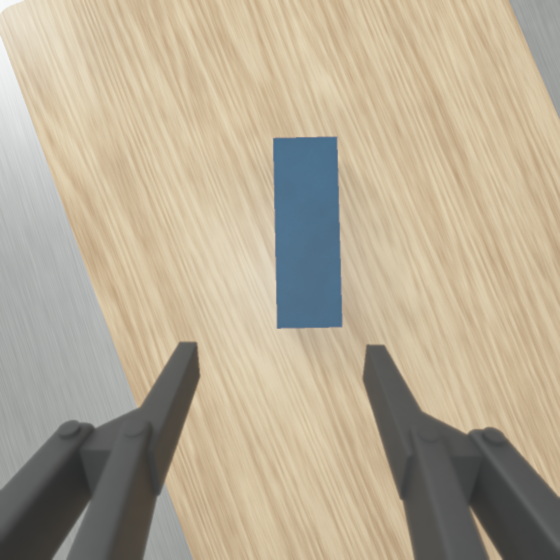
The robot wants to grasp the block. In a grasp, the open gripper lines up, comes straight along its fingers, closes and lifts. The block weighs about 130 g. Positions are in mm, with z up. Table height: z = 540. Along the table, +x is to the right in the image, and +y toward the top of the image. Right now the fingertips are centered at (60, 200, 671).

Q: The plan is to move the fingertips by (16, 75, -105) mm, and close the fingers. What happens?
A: It's held firmly, and lifts cleanly.

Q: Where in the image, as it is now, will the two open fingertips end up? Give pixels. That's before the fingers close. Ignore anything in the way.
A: (262, 211) and (352, 212)

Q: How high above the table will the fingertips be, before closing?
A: 26 mm

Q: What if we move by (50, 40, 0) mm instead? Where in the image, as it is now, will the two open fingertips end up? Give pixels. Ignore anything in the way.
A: (342, 245) and (506, 247)

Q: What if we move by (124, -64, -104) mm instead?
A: (436, 433) and (528, 434)
